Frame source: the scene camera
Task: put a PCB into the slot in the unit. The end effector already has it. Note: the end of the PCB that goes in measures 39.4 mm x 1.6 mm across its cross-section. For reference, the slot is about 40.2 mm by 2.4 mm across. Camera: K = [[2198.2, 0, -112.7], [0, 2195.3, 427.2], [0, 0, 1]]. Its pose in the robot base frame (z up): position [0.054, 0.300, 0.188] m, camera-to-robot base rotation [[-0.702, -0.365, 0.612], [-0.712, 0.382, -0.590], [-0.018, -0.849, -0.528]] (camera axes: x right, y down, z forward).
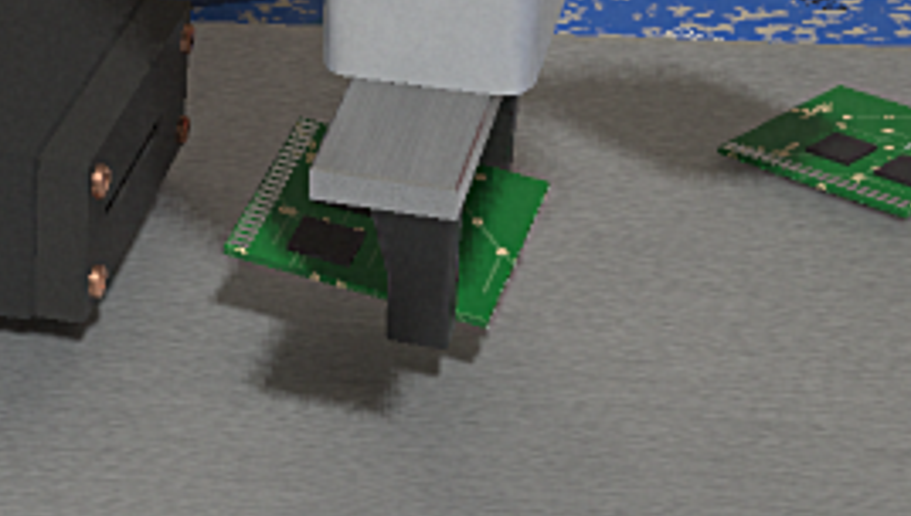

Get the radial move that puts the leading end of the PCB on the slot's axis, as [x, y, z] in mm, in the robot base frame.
[0.0, 0.0, 0.0]

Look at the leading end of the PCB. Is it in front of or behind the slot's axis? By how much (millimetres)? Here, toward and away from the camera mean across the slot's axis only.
Hard to tell from this view: somewhere between 6.0 mm in front and 7.0 mm behind. A closer look or another angle would help.

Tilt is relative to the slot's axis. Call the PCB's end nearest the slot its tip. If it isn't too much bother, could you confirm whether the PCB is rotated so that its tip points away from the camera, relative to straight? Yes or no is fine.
Yes

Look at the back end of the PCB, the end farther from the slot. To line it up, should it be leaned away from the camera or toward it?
Away

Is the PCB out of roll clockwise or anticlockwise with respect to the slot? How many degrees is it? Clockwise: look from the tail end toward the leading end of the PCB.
Anticlockwise, 13°

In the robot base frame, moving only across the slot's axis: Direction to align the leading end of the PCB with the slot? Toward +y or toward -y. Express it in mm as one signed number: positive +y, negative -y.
0.0

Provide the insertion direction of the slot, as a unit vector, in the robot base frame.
[0.90, 0.44, 0.00]

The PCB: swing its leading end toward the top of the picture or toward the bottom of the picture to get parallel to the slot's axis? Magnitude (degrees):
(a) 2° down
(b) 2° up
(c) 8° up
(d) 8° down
d

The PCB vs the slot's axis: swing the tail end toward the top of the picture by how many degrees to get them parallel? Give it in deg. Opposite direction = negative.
+8

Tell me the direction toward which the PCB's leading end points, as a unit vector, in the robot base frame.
[0.94, 0.33, 0.09]

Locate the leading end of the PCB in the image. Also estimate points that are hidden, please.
[262, 183]

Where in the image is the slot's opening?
[134, 167]

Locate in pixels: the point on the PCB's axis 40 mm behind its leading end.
[486, 244]

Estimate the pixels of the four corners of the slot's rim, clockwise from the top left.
[160, 117], [159, 129], [106, 221], [106, 208]

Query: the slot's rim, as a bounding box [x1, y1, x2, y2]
[106, 117, 160, 221]

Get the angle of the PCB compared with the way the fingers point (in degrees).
96°

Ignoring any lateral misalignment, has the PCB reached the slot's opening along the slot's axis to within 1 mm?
No

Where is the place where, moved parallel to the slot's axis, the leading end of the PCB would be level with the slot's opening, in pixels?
[134, 167]

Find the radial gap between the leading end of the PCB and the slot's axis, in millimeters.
0.0 mm

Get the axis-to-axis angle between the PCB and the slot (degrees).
9°
